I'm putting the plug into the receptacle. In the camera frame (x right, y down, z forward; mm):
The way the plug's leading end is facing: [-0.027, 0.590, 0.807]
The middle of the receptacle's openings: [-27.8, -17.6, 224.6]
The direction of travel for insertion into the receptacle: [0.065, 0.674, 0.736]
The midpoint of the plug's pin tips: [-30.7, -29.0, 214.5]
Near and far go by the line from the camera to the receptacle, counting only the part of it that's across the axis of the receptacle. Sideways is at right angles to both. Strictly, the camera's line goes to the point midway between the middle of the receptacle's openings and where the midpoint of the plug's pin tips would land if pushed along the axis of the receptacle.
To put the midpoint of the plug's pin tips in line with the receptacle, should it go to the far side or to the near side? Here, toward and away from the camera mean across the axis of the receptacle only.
Near side

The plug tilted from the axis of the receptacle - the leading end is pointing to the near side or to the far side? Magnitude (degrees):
7 degrees to the far side

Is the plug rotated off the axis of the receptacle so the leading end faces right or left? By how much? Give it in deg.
4 degrees left

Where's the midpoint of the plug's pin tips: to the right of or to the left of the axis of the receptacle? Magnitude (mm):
1.5 mm left
